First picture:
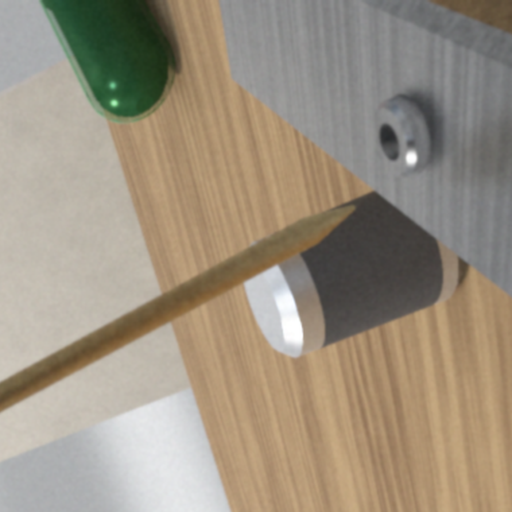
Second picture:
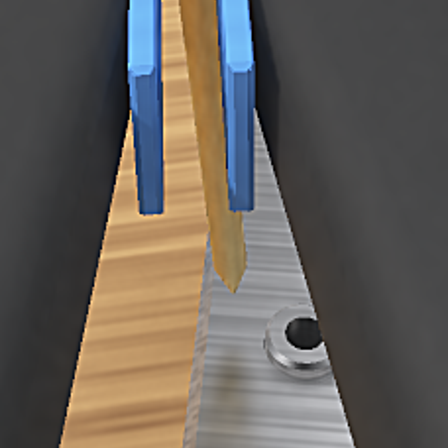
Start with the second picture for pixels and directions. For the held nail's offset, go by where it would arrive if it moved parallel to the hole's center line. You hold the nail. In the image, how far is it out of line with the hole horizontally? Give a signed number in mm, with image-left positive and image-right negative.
+5.9 mm
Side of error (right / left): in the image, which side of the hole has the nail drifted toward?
Left
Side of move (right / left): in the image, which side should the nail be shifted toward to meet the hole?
Right
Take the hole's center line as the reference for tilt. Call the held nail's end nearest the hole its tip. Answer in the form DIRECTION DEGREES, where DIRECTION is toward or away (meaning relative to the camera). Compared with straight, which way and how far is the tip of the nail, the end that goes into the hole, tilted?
away 7
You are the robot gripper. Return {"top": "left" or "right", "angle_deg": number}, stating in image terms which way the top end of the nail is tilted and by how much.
{"top": "left", "angle_deg": 3}
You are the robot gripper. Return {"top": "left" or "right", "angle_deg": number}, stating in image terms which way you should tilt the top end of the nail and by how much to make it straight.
{"top": "right", "angle_deg": 3}
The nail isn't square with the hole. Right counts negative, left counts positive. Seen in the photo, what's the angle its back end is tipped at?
3°
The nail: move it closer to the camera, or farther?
Closer
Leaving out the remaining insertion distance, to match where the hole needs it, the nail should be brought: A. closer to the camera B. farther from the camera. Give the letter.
A
